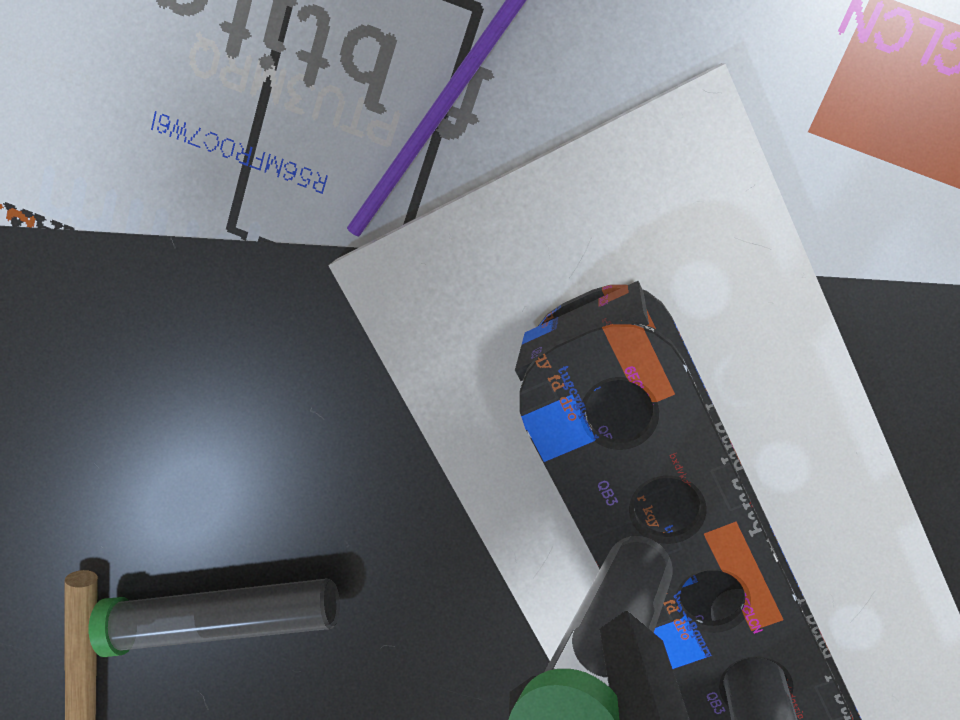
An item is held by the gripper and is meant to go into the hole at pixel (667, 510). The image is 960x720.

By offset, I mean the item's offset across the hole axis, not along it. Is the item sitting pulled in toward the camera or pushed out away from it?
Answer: Pushed out away from the camera, 7.2 mm.

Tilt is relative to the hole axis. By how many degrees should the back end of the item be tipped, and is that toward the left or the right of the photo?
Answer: 10°, toward the right.

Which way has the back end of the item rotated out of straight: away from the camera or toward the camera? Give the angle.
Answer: Toward the camera, 11°

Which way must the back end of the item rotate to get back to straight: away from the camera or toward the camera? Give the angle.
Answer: Away from the camera, 11°

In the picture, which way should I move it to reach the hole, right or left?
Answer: right

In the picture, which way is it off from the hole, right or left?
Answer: left

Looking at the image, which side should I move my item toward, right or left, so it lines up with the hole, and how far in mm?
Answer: Right, 7.4 mm
